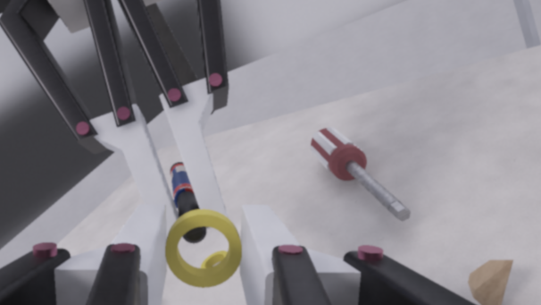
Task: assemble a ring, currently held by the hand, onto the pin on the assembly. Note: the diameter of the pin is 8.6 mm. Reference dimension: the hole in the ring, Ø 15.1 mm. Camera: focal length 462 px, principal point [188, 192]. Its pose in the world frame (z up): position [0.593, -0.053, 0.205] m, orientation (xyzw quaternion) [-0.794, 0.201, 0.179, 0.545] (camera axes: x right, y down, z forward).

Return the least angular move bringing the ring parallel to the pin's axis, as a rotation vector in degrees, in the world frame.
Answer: [3, 0, 4]
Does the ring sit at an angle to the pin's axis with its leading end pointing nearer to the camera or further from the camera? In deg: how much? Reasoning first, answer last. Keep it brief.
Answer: If it were straight, the ring would be seen about 20° from end-on
It's seen about 19° from end-on
Its tail end leans 20 - 19 = 1° nearer to the camera, so its leading end points further from the camera
Answer: 1 degree further
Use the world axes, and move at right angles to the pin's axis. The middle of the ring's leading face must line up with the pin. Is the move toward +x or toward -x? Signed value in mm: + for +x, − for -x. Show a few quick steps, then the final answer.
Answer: Move to the right ≈ -1.8 mm, along [0.96, -0.04, -0.29]
Move further from the camera ≈ 0.8 mm, along [-0.30, -0.12, -0.95]
x: -1.8 × 0.96 + 0.8 × -0.3 = -2.0 mm
Answer: -2.0
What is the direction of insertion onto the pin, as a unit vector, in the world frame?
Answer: [0.00, 0.99, -0.13]
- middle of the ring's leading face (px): [203, 244]
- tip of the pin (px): [194, 232]
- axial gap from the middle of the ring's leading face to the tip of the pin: 15.4 mm
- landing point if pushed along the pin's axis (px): [199, 228]
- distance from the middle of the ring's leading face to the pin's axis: 2.0 mm
